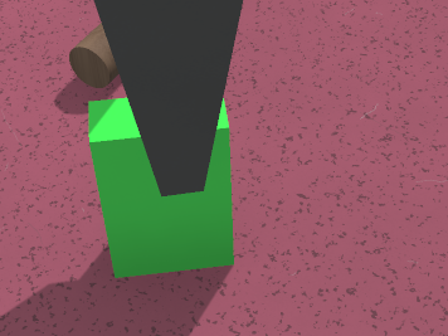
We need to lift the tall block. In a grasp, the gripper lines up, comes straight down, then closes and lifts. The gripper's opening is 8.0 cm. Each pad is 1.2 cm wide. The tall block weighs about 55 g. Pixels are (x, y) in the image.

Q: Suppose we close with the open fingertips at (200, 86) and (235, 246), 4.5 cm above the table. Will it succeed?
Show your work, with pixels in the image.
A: Way in: clear.
The fingers overlap it by 2.4 cm from their tips.
Width at the pads: 1.9 cm
Once gripped, the pads press on it head-on.
Weight: about 55 g
Center of mass: (165, 188), 1.9 cm horizontally from the middle of where it's gripped
The pads can hold that.
Answer: Yes.
